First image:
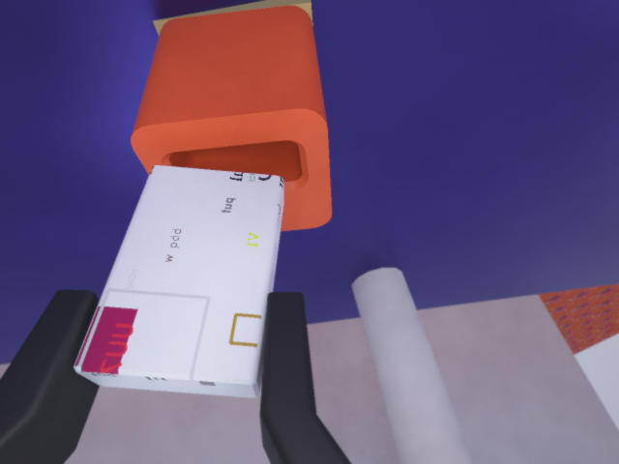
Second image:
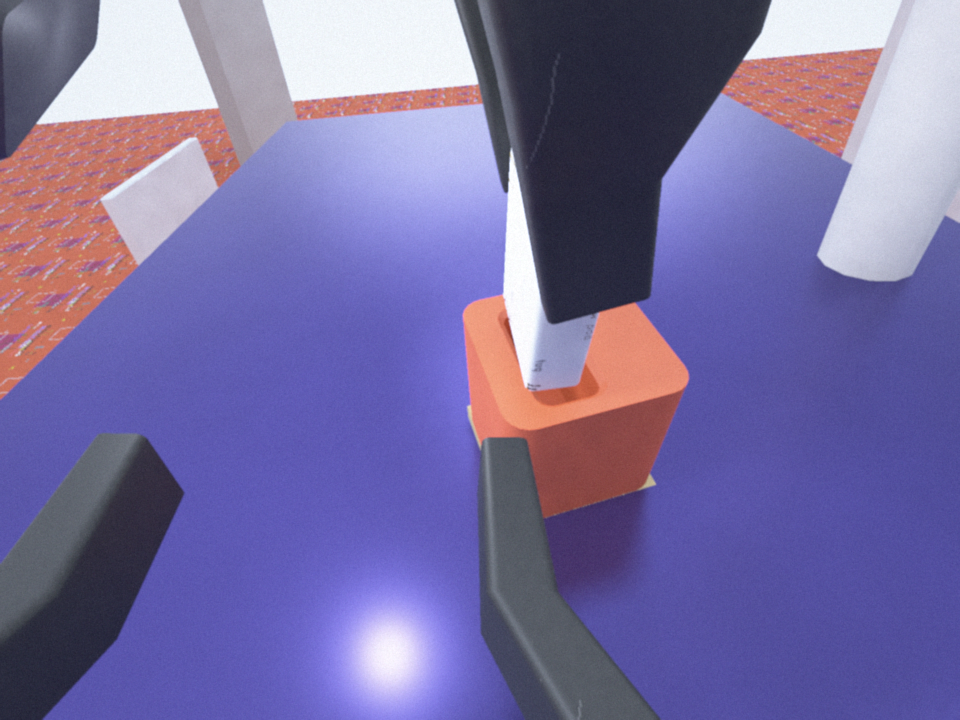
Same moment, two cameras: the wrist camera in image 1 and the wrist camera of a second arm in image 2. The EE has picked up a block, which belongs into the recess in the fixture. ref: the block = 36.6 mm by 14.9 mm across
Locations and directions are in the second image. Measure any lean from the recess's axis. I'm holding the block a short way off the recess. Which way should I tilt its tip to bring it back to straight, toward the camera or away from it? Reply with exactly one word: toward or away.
toward
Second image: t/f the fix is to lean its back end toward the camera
false
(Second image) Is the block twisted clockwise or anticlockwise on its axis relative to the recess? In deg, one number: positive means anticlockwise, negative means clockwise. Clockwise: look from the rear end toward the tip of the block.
-8
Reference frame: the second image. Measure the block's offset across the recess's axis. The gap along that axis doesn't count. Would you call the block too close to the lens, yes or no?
Yes
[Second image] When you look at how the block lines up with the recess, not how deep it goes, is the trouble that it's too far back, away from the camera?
No
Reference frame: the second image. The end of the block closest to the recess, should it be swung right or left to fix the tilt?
It should be swung right.
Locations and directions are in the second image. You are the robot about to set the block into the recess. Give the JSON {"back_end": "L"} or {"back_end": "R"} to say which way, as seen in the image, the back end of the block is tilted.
{"back_end": "R"}
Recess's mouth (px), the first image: (237, 172)
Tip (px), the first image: (221, 186)
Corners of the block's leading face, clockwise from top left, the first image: (154, 164), (281, 175), (281, 205), (166, 195)
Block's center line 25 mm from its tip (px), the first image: (202, 260)
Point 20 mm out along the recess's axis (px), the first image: (235, 223)
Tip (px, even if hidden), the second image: (538, 336)
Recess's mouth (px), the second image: (548, 348)
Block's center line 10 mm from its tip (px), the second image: (542, 313)
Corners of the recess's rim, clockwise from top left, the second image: (500, 313), (552, 302), (604, 388), (544, 404)
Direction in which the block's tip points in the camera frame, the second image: [0.00, 0.58, 0.81]
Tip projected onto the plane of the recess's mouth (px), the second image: (537, 359)
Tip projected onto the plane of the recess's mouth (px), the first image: (223, 162)
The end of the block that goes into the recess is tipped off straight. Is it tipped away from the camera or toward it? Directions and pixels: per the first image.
toward
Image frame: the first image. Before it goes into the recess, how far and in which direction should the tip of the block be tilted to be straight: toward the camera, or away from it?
2° away from the camera
